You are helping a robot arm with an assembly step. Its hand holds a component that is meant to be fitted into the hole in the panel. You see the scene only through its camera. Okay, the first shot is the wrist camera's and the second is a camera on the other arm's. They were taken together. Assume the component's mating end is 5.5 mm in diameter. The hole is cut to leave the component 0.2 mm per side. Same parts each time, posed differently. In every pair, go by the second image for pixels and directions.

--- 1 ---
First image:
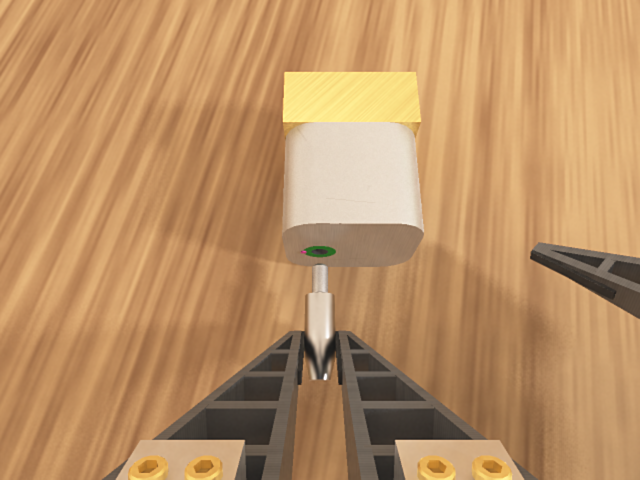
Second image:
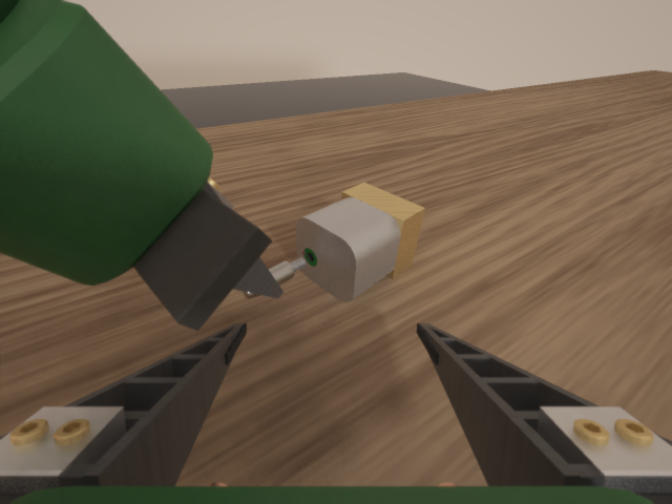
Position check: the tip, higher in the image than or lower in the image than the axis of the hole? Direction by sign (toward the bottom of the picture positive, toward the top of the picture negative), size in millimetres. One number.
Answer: 0.1
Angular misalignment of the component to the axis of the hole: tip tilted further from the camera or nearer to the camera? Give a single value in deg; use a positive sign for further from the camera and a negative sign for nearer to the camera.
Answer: 0
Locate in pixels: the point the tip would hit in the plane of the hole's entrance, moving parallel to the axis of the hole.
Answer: (310, 257)
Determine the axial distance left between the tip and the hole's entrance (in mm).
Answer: 5.0 mm

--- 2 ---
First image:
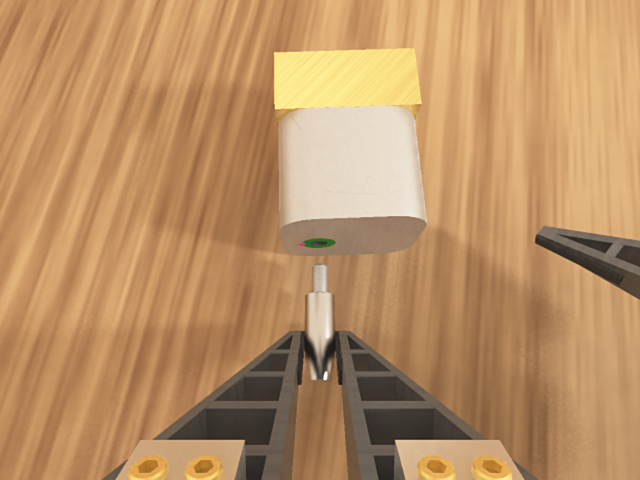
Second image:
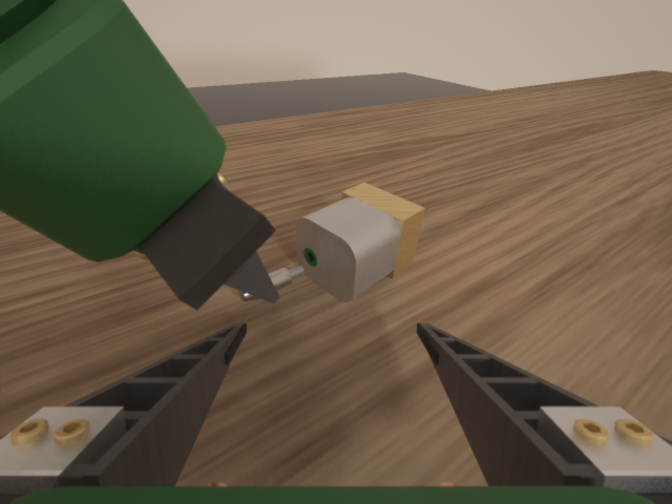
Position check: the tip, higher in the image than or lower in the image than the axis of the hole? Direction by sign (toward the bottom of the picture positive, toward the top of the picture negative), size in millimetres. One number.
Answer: 3.8
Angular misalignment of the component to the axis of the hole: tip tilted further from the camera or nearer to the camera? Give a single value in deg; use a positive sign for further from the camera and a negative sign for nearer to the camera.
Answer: 2
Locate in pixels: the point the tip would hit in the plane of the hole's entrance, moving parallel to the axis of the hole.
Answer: (310, 264)
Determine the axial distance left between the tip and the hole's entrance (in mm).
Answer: 6.5 mm

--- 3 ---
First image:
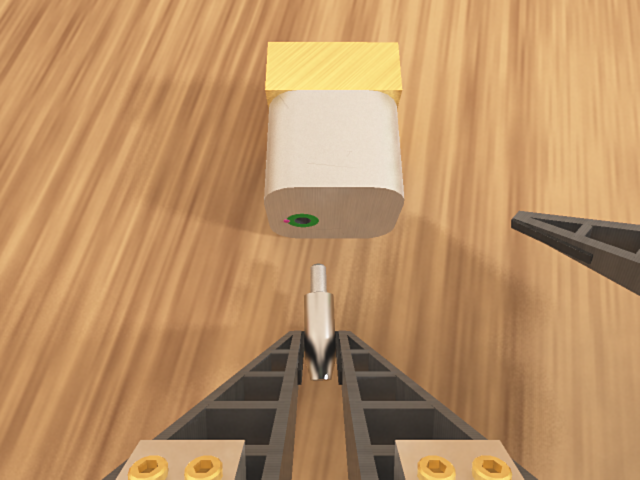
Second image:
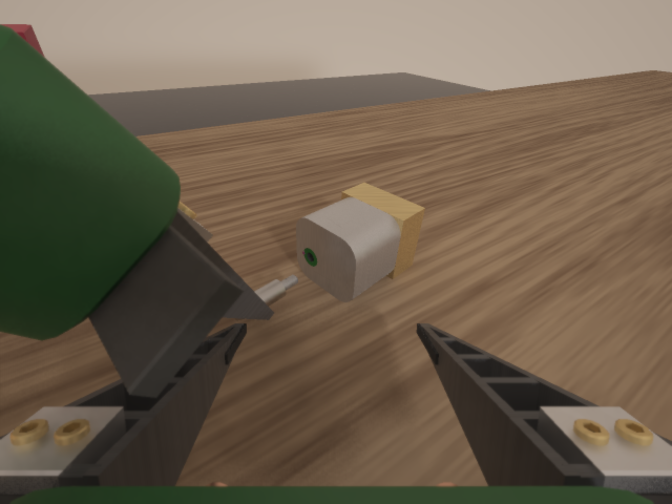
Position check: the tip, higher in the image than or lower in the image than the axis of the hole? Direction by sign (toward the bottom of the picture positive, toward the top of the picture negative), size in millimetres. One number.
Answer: 6.3
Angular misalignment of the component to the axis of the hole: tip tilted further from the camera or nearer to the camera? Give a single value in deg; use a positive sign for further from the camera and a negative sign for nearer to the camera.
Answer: 2
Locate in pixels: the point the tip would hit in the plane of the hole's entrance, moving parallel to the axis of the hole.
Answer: (317, 266)
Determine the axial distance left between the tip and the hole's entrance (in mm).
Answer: 15.6 mm

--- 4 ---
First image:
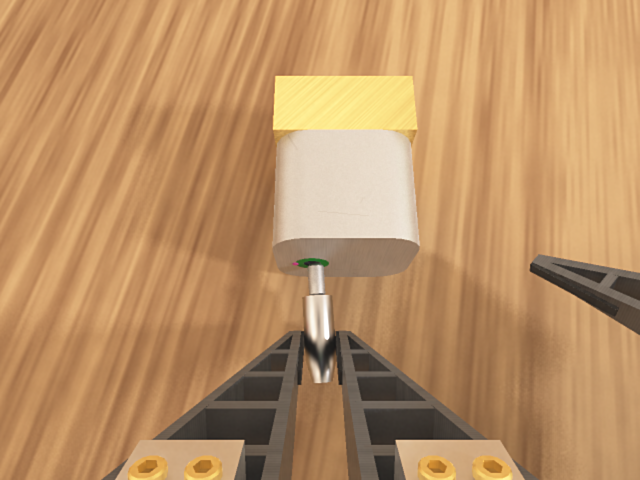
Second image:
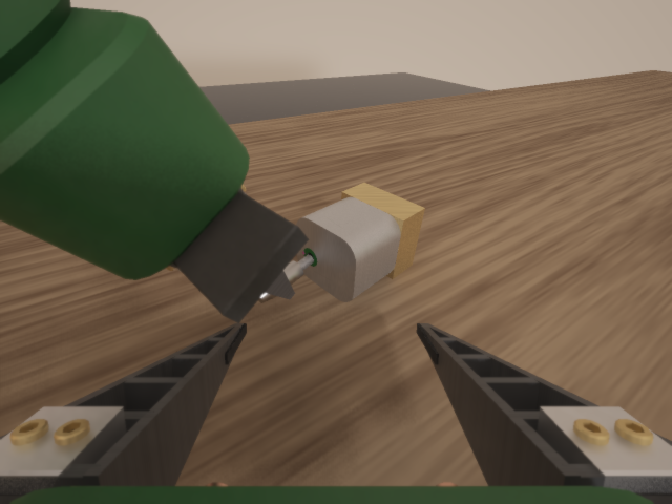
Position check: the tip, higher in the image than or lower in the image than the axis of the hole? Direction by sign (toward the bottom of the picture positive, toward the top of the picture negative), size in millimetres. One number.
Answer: 0.6
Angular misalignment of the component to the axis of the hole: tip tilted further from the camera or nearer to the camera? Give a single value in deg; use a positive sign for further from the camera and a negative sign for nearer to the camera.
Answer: -3
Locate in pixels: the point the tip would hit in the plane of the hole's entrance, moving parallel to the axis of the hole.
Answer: (311, 257)
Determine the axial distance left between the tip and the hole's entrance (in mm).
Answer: 0.4 mm
